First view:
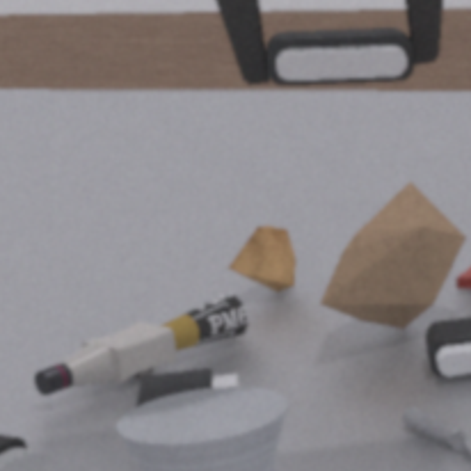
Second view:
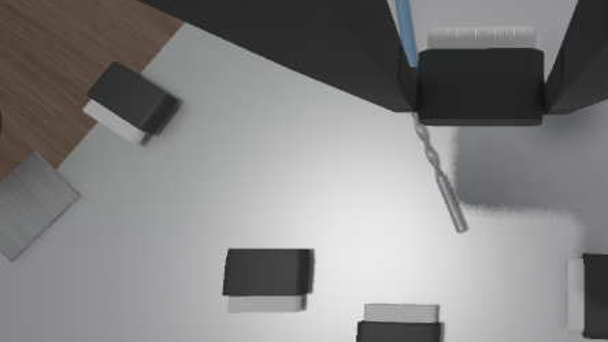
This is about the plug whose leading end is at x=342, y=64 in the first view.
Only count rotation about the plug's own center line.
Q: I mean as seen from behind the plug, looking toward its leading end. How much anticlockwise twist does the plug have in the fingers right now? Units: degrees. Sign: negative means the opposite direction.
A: 4.7
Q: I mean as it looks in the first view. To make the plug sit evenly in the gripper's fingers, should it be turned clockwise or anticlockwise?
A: Anticlockwise
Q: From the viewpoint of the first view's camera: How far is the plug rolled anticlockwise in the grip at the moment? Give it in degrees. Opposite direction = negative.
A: -4.7
